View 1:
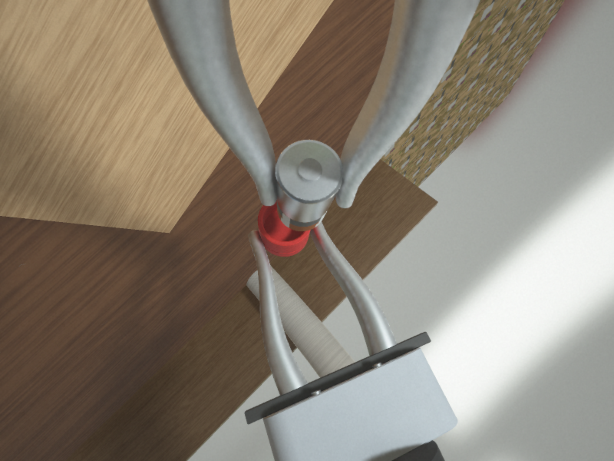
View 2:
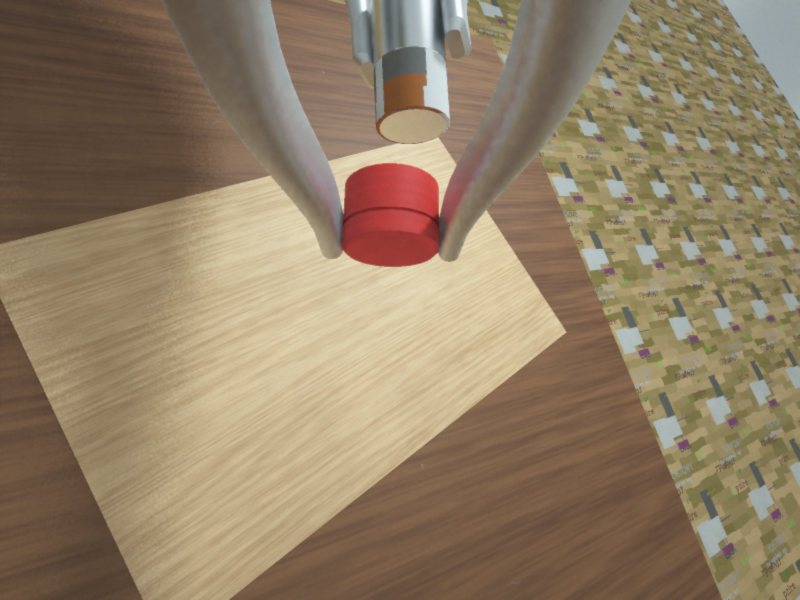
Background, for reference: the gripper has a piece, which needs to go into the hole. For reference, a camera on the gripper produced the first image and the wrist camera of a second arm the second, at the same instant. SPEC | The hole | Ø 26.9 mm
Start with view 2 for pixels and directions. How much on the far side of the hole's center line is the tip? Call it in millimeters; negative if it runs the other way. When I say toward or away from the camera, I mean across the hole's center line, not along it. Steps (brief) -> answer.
View 2: tip at (412, 127), hole at (391, 188)
View 1: tip at (301, 207), hole at (285, 219)
Let g be the gap along the axis, d the offset away from view 2's camera, and s the offset to the right in view 2
s ≈ 7.1 mm
In view 2 it looks 20.8 mm out along the axis: 0.88 g - 0.48 d + 0.01 s = 20.8
In view 1 it looks 6.9 mm out along the axis: 0.4 g + 0.85 d + 0.33 s = 6.9
Solving: g = 21.1 mm, d = -4.6 mm
Answer: -4.6

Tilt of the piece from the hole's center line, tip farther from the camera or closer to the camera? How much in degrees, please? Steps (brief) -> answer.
Tip at (412, 127)
30 mm back along its center line: (408, 47)
If it were straight, that would be at (413, 56)
The difference has a component of 10.4 px closer to the camera
At about 2.29 px/mm, that's 10.4 / 2.29 = 4.5 mm
Its back end leans asin(4.5 / 30) = 9° that way, so its tip points farther from the camera
Answer: 9 deg farther

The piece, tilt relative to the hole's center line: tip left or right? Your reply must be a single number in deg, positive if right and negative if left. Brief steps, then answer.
Tip at (412, 127)
30 mm back along its center line: (408, 47)
If it were straight, that would be at (413, 56)
The difference has a component of 4.9 px left
At about 2.75 px/mm, that's 4.9 / 2.75 = 1.8 mm
Its back end leans asin(1.8 / 30) = 3° that way, so its tip points right
Answer: 3

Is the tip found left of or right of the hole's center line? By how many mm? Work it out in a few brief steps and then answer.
Tip at (412, 127), hole at (391, 188)
Gap along the axis ≈ 21.2 mm
Pushed straight in, it lands at (412, 182)
Its miss has a component of 20.4 px right
Scale that way ≈ 2.89 px/mm
Offset = 20.4 / 2.89 = 7.1 mm
Answer: 7.1 mm right

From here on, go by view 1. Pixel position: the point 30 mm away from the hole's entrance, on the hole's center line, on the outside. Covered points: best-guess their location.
(286, 196)

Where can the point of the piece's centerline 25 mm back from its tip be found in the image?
(304, 192)

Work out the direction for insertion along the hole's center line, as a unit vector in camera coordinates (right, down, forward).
[-0.09, 0.36, 0.93]

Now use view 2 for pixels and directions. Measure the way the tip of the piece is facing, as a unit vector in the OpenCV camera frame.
[0.05, 1.00, -0.08]

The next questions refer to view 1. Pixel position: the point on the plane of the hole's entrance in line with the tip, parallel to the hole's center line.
(298, 223)

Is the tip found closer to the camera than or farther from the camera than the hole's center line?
Closer
